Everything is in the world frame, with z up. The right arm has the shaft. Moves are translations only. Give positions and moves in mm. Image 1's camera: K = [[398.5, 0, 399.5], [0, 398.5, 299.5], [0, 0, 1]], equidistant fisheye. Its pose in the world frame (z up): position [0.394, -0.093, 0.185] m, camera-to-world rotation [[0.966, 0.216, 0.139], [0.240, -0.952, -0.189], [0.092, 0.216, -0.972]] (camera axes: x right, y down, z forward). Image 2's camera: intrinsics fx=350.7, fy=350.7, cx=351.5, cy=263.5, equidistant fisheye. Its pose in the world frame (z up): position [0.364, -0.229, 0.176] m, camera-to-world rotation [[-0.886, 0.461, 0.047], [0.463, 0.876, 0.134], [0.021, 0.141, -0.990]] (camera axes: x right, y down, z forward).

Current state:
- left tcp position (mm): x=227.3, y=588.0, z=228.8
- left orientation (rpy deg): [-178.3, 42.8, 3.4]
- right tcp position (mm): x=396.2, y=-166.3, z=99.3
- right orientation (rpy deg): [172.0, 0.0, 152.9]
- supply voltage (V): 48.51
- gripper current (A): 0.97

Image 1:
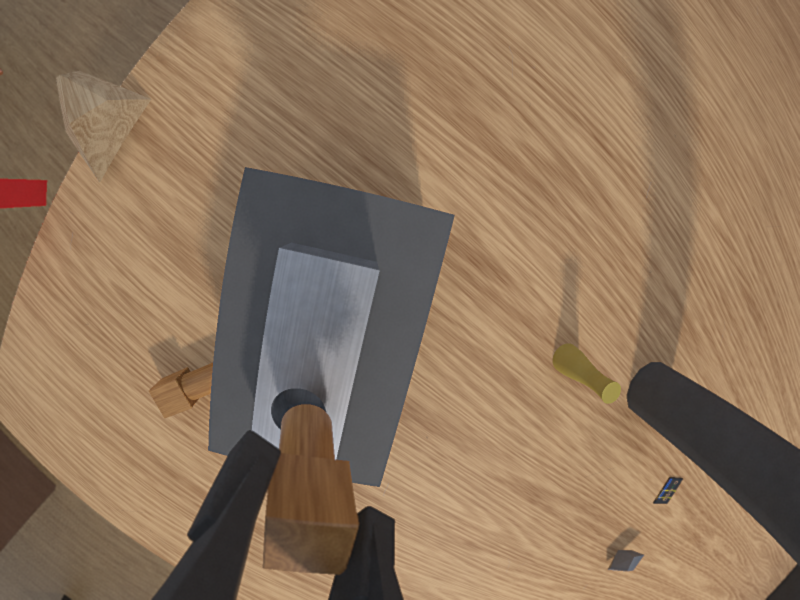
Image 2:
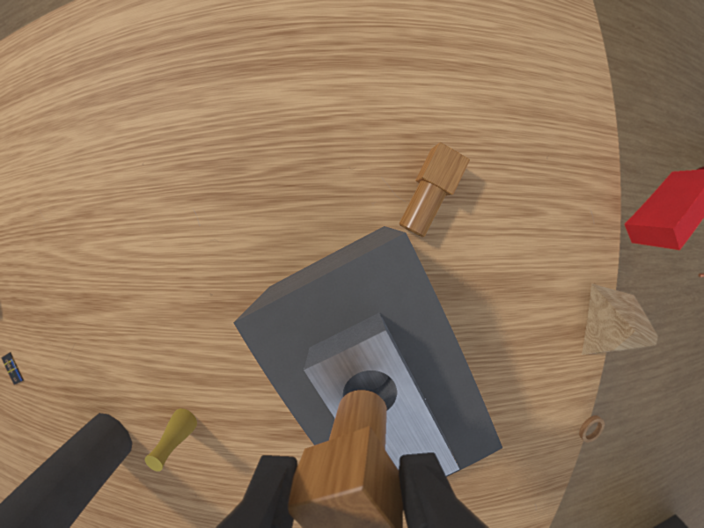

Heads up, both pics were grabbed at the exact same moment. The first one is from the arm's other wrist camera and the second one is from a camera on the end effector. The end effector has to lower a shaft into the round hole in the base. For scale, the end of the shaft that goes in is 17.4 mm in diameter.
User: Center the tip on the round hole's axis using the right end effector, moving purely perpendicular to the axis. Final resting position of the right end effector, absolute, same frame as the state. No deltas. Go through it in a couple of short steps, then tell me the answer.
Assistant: Now at x=396.2, y=-166.3, z=99.3
Move by x=-3.9, y=-0.7, z=0.0
x: 396.2 - 3.9 = 392.3
y: -166.3 - 0.7 = -167.0
z: 99.3 + 0.0 = 99.3
So: x=392.3, y=-167.0, z=99.3
